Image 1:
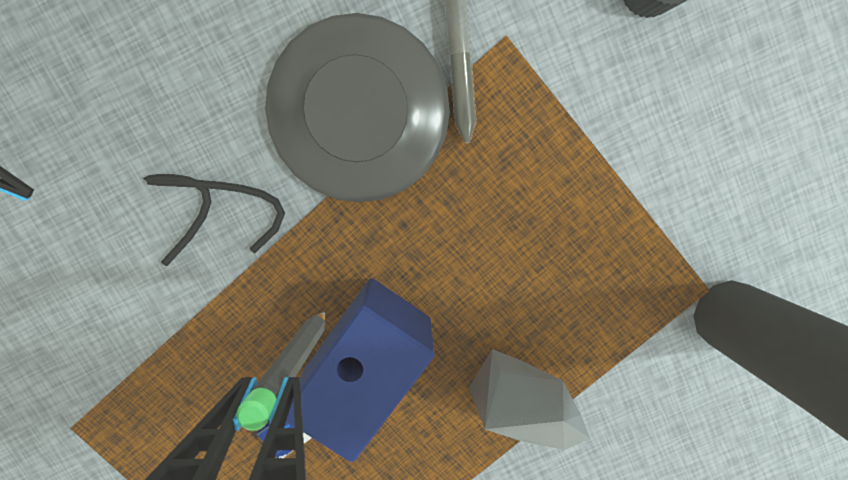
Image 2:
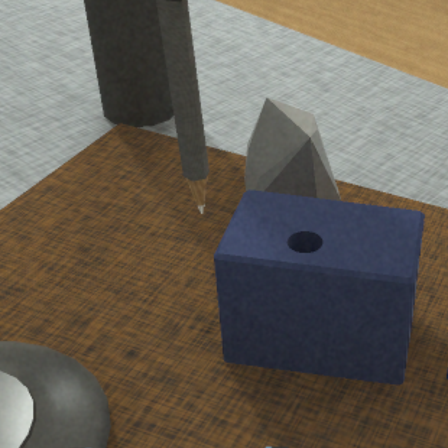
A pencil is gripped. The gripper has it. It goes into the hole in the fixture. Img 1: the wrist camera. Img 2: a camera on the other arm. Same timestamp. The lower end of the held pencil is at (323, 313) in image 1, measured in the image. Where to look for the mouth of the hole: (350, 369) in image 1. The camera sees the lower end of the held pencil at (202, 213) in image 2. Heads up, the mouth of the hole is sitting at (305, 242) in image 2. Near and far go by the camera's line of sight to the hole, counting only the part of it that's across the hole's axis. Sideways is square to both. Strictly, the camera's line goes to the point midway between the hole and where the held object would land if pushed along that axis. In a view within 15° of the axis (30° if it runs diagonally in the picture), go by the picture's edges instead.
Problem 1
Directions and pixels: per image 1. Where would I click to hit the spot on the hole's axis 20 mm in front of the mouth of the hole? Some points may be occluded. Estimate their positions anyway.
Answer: (345, 386)

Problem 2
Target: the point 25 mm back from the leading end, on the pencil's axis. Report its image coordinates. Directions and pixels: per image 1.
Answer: (312, 329)

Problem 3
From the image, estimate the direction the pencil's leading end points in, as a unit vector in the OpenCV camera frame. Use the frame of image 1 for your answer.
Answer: [0.00, -0.14, 0.99]

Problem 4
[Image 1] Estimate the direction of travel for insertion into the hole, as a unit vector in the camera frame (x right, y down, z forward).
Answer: [-0.02, -0.18, 0.98]

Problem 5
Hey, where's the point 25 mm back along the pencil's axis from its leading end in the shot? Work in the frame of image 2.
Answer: (193, 154)

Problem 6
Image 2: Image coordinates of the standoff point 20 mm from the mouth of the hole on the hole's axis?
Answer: (305, 202)

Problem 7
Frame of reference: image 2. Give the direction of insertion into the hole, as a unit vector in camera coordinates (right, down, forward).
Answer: [-0.08, 0.79, 0.61]

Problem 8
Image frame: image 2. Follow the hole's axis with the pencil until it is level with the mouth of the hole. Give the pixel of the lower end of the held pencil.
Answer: (208, 281)

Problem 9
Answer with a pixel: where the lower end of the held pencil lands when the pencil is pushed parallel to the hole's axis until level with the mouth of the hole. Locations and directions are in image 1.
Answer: (334, 294)

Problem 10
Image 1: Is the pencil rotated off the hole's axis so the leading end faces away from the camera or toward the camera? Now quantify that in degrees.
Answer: 1° away

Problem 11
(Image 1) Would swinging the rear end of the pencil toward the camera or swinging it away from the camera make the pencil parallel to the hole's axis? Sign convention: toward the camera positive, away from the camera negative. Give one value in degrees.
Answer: -1

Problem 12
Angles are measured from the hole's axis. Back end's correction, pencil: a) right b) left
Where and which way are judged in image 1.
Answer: a

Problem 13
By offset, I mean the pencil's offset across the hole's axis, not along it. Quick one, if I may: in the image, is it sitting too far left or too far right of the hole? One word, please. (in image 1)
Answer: left

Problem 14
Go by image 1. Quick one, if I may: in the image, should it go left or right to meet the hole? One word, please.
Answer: right

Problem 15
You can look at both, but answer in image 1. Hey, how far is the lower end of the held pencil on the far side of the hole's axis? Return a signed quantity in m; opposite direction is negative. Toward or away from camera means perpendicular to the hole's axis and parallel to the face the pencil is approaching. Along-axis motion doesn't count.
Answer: -0.0377

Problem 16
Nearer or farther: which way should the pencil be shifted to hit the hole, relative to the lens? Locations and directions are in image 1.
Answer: Farther

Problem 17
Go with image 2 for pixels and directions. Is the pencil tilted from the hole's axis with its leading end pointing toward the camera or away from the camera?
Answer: Away

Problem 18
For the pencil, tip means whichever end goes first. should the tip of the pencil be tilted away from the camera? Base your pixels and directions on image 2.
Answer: no

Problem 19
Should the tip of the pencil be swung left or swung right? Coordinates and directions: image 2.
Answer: It should be swung left.

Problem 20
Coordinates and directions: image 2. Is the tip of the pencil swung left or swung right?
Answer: It's swung right.

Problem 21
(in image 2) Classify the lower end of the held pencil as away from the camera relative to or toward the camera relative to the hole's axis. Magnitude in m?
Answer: 0.0216 m toward

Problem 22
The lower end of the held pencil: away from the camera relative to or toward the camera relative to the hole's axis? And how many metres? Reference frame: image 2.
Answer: 0.0216 m toward
